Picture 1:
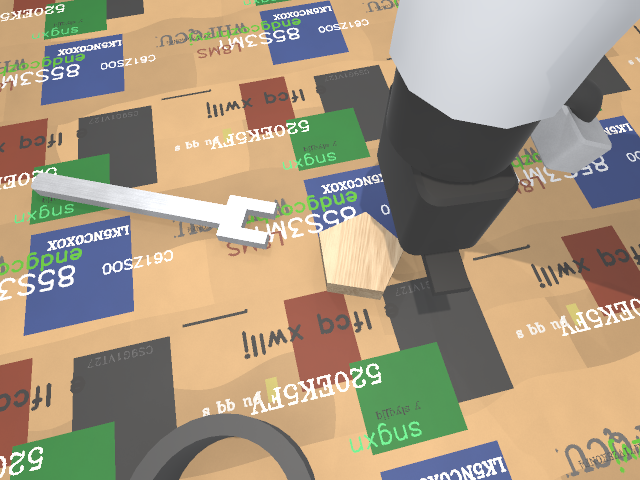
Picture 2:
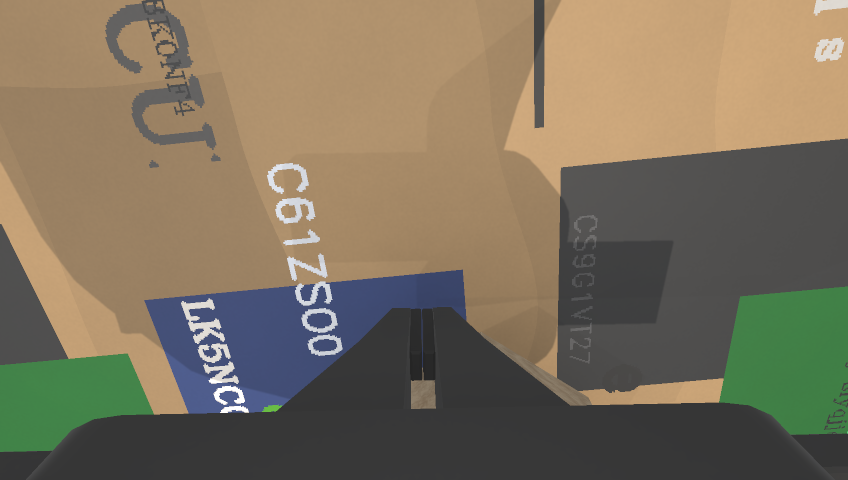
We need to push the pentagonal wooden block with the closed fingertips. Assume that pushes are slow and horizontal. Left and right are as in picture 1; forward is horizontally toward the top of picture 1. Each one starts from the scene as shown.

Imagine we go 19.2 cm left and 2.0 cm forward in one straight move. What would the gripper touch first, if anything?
The pentagonal wooden block

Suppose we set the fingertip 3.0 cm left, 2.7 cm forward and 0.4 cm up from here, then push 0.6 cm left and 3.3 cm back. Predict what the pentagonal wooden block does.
It slides along with almost no turn.

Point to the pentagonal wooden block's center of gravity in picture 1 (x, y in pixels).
(359, 257)

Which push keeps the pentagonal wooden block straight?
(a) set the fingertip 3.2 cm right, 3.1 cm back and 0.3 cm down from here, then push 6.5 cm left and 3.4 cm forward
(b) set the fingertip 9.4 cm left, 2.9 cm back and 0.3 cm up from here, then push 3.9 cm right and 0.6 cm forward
(b)

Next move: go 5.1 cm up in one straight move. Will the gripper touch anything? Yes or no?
No
